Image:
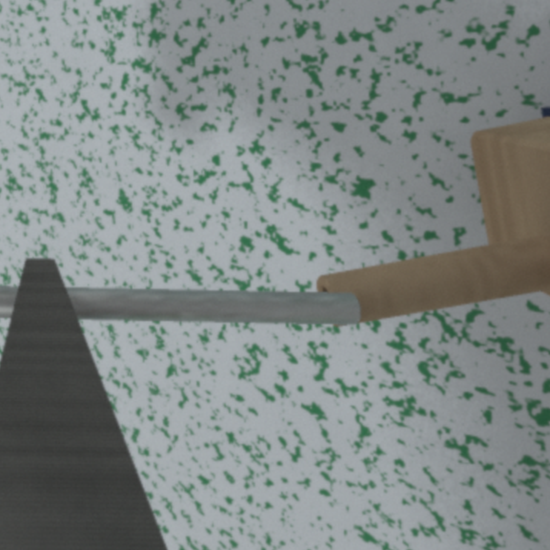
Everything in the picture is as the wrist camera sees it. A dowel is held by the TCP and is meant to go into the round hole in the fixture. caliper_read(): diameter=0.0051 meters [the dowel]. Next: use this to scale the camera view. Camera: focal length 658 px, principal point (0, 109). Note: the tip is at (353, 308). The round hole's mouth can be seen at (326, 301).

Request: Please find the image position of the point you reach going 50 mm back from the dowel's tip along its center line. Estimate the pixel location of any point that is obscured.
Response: (49, 302)
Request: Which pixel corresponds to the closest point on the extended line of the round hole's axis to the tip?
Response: (317, 302)
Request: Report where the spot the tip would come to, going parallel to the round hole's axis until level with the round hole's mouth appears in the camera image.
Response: (365, 306)
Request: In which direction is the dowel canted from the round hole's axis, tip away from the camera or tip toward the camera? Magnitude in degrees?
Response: away, 10.6°
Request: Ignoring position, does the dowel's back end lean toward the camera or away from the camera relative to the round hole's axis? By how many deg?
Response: toward, 10.6°
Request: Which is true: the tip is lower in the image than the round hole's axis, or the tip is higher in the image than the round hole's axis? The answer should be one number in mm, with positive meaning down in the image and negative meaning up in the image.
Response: 2
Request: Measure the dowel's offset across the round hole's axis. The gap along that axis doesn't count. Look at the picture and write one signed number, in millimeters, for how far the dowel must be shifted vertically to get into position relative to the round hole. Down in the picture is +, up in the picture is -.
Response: -2 mm
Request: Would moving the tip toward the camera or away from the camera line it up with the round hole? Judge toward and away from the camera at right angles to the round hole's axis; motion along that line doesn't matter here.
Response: away
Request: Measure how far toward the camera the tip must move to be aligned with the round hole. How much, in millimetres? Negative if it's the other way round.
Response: -19
